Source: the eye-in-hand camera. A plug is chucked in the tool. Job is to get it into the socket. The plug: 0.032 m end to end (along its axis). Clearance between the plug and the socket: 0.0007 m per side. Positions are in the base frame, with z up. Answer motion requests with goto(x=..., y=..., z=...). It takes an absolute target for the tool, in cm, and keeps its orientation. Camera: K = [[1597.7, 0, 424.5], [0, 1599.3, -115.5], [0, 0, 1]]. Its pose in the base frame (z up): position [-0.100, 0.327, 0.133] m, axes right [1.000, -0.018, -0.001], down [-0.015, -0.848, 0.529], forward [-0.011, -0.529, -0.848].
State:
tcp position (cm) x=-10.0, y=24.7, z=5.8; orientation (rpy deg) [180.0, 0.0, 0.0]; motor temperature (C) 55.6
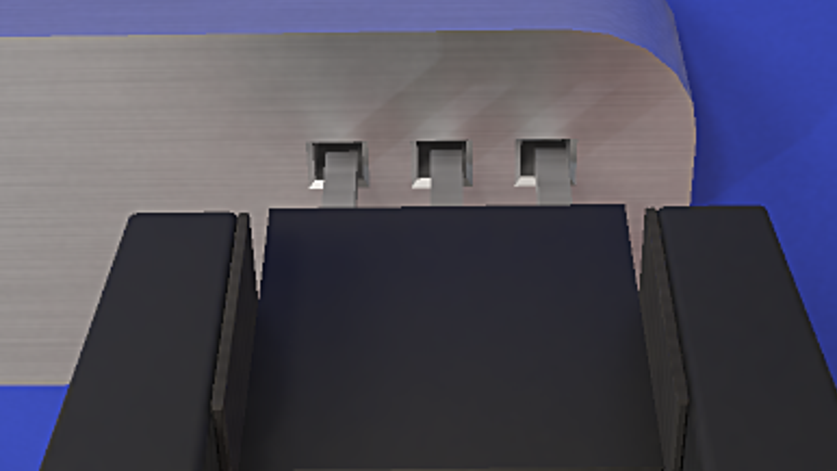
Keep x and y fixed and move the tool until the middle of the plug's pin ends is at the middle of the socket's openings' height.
goto(x=-10.0, y=24.7, z=5.8)
